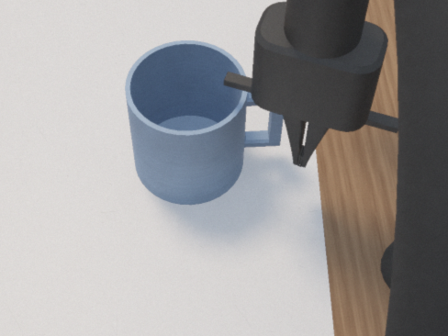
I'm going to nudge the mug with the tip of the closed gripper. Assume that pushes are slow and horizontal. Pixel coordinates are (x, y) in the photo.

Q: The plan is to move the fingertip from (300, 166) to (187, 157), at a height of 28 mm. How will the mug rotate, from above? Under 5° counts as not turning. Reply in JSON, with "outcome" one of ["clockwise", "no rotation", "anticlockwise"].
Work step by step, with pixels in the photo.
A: In the photo, it goes mostly left.
The center of mass is at (195, 129). Projected to the push's height, it's at (196, 137).
The push's line passes below the center of mass.
Pushing left, below the center of mass, turns it clockwise.
Answer: {"outcome": "clockwise"}
